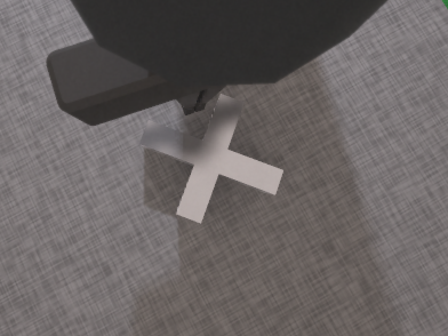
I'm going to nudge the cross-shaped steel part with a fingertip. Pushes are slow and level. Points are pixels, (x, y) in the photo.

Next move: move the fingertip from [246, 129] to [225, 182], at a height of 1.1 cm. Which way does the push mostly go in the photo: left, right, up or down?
down

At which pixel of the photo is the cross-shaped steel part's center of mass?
[209, 158]

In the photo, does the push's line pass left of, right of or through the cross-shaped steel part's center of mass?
Right of it

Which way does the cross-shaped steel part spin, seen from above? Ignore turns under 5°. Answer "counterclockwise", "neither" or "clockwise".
clockwise
